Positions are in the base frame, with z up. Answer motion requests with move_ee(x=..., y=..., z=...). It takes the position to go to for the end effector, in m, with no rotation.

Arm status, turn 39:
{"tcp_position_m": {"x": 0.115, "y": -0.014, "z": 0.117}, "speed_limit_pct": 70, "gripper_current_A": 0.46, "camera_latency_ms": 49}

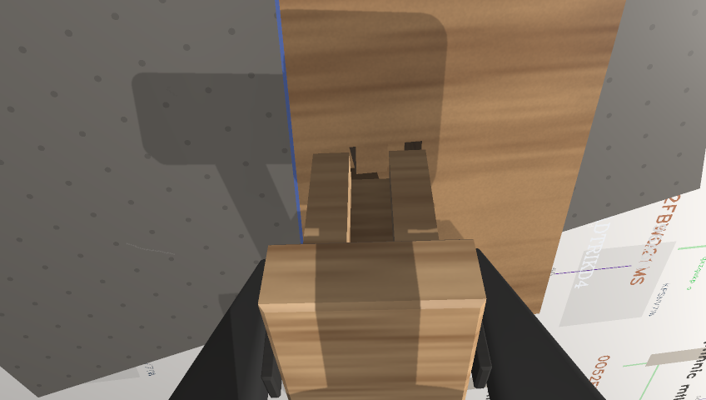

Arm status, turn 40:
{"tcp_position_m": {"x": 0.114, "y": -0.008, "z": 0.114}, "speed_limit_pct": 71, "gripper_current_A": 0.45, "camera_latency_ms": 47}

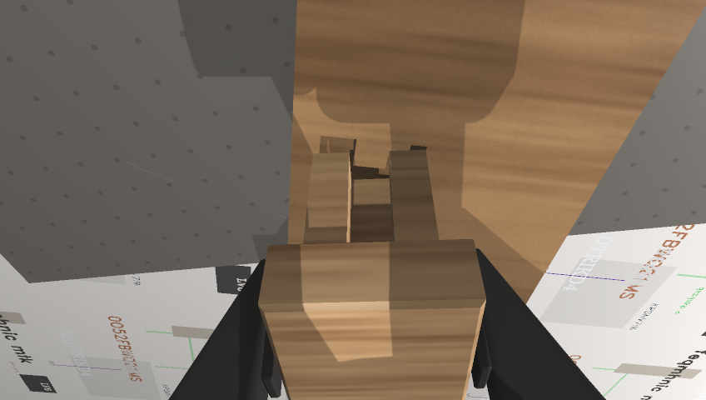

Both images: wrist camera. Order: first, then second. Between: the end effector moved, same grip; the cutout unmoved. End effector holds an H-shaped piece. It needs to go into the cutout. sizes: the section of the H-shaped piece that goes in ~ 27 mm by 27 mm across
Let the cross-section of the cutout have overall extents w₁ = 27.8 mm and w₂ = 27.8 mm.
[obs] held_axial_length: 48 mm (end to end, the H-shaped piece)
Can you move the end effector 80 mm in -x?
move_ee(x=0.034, y=-0.008, z=0.114)

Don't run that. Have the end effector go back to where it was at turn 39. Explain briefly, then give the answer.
Now at {"x": 0.114, "y": -0.008, "z": 0.114}
Move by {"x": 0.001, "y": -0.006, "z": 0.003}
x: 0.114 + 0.001 = 0.115
y: -0.008 - 0.006 = -0.014
z: 0.114 + 0.003 = 0.117
Answer: move_ee(x=0.115, y=-0.014, z=0.117)

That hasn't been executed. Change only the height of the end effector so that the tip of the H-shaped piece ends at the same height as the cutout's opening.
move_ee(x=0.114, y=-0.008, z=0.106)
